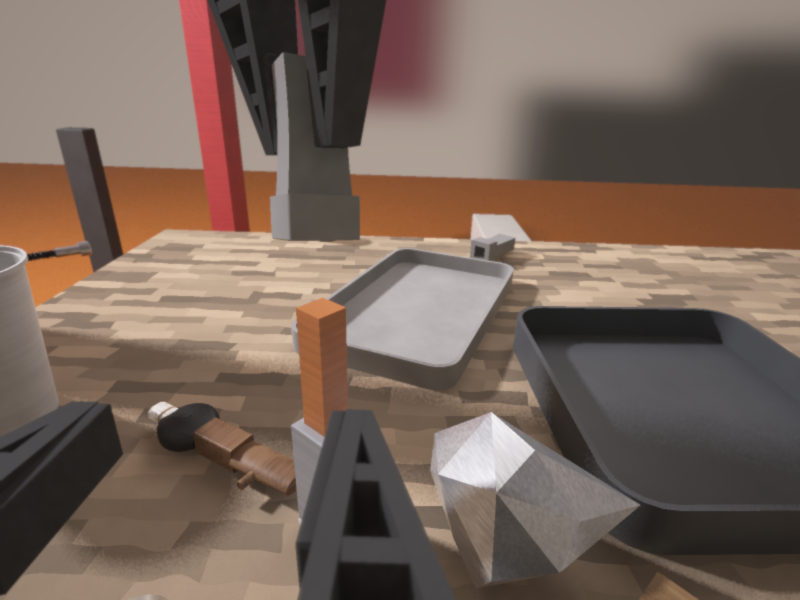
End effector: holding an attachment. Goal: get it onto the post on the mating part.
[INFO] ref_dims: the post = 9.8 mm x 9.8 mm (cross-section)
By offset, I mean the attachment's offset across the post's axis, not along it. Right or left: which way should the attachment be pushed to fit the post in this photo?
It should be pushed to the right.

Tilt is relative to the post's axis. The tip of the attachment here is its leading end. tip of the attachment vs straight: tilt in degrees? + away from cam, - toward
-15°

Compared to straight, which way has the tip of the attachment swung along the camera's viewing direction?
Toward the camera

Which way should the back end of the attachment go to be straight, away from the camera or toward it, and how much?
Toward the camera, 15 degrees.

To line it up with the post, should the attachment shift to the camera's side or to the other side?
the camera's side
